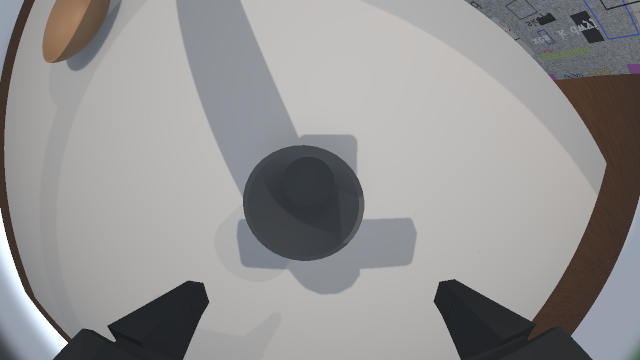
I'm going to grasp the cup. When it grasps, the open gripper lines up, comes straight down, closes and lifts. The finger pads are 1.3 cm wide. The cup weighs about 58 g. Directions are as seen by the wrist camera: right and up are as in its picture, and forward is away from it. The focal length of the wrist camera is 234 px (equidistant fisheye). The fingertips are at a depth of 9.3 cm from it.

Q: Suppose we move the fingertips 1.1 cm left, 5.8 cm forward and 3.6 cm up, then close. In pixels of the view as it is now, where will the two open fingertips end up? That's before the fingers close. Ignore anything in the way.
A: (225, 205) and (385, 205)

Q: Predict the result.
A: It's held firmly, and lifts cleanly.
